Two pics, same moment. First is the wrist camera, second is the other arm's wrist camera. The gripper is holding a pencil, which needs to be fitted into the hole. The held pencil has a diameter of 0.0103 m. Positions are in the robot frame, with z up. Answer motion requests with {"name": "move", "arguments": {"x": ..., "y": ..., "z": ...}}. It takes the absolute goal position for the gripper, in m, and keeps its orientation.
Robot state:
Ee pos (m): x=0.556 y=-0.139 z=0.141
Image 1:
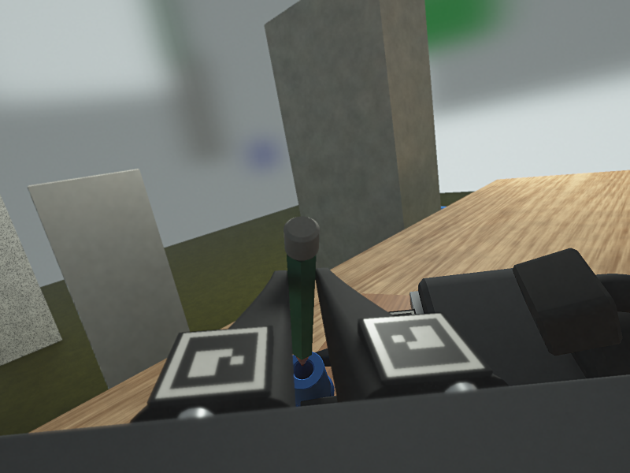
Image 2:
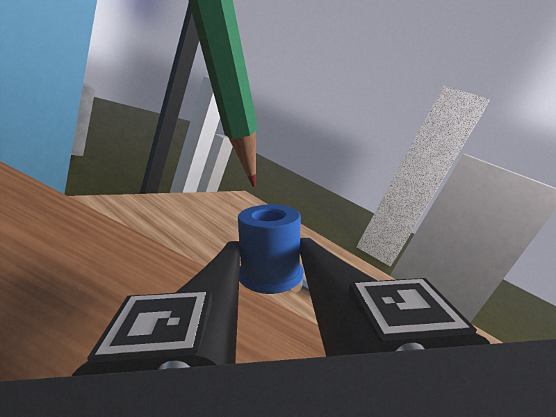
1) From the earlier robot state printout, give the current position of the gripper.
x=0.556 y=-0.139 z=0.141
